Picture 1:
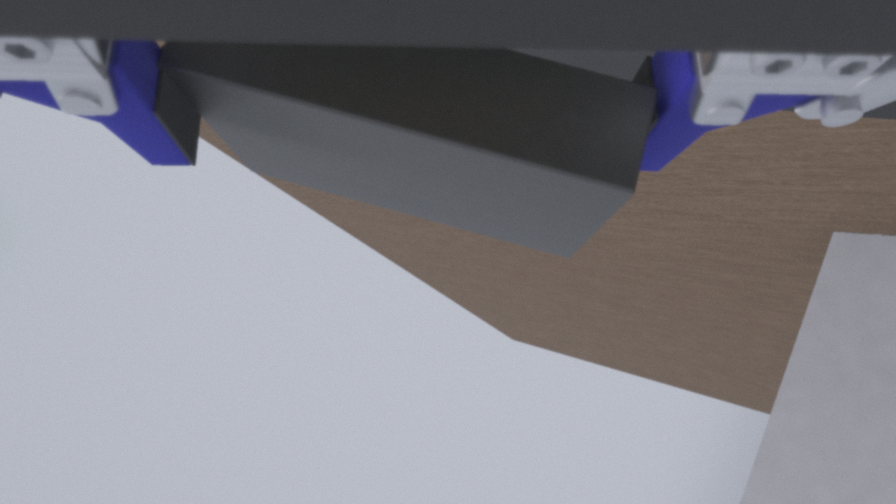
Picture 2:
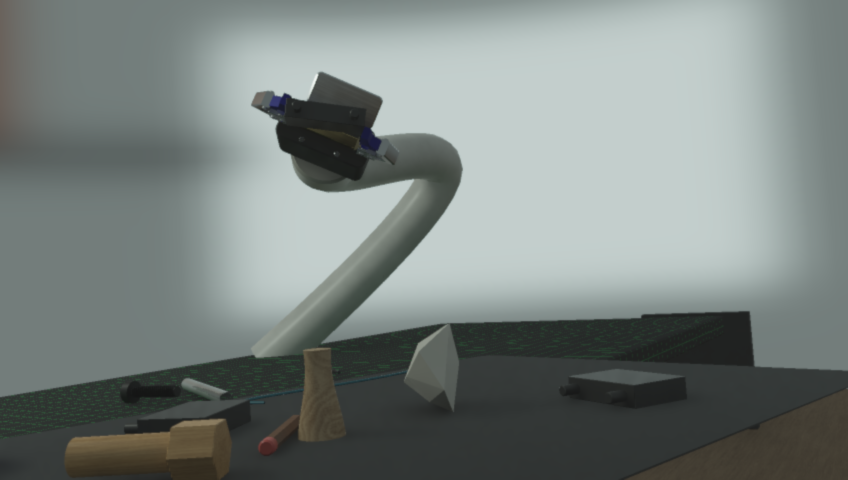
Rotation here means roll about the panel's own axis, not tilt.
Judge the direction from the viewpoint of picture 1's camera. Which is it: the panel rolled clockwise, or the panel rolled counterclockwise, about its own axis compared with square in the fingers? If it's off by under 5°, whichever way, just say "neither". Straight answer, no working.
clockwise

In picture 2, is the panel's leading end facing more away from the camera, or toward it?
toward

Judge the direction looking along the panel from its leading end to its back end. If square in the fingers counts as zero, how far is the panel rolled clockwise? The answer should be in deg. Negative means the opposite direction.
-16
